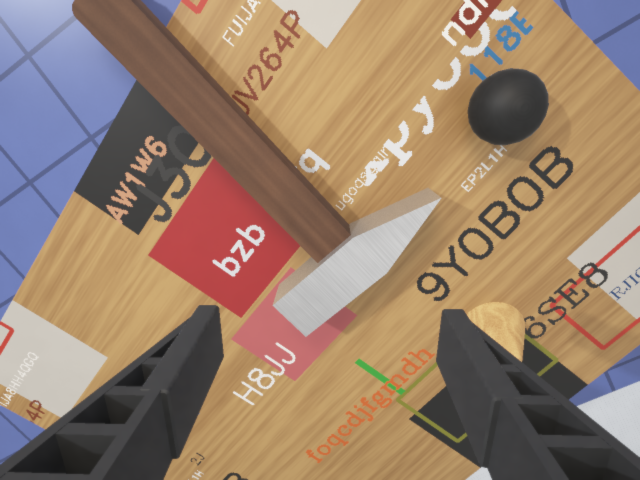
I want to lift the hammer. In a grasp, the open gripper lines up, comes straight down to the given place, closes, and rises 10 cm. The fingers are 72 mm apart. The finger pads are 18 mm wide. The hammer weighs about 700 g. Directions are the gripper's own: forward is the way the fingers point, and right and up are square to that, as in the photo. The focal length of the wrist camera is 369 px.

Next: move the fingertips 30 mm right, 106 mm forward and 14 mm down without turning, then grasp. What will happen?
A finger hits the hammer on the way in.

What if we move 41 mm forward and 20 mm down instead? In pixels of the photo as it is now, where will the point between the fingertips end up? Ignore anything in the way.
(329, 321)

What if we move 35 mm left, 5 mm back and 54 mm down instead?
(233, 465)

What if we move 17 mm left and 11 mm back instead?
(272, 353)

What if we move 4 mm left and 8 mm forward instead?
(319, 320)
